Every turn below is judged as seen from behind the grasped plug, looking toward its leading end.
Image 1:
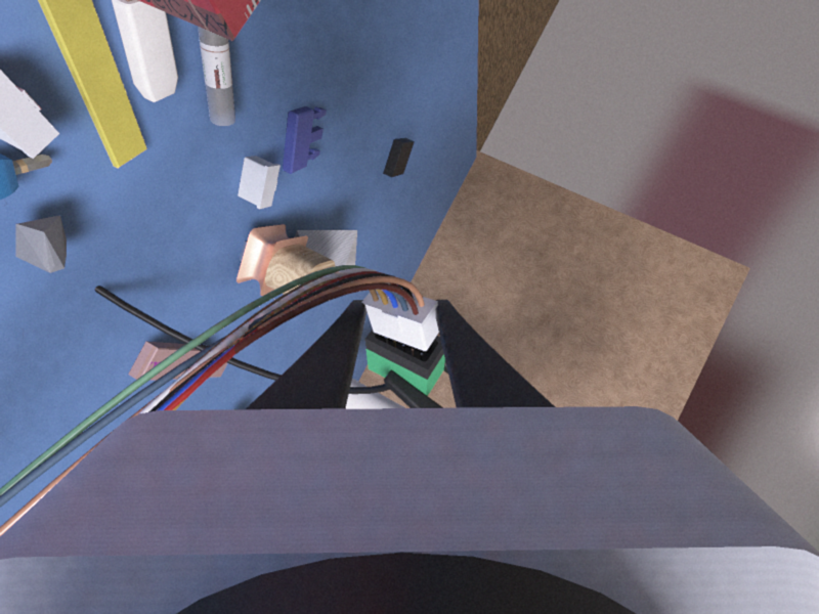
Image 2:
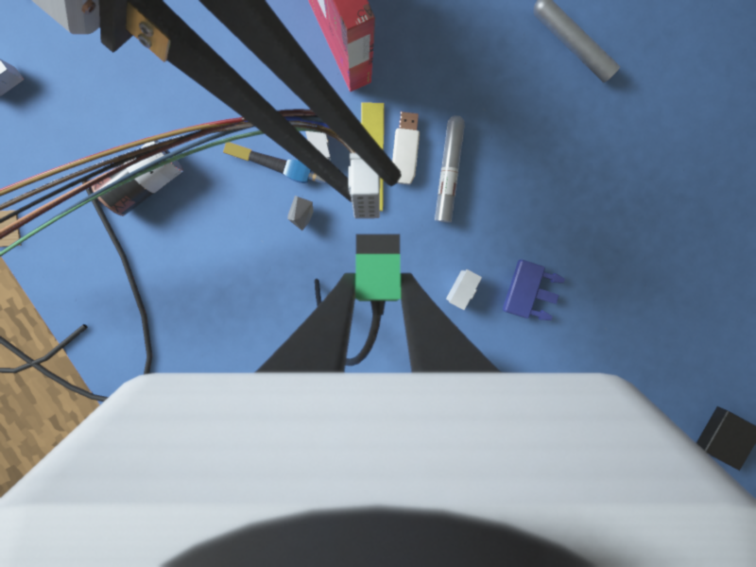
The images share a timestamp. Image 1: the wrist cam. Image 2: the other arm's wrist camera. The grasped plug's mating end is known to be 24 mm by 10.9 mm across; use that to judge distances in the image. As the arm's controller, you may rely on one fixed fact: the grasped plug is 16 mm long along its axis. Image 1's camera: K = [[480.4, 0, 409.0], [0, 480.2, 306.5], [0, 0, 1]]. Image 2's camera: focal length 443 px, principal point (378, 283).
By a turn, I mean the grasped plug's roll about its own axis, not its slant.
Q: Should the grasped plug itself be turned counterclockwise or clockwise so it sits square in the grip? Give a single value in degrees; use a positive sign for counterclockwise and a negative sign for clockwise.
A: 31
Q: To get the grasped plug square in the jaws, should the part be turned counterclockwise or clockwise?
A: Counterclockwise
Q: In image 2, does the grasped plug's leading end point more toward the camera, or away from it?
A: Toward
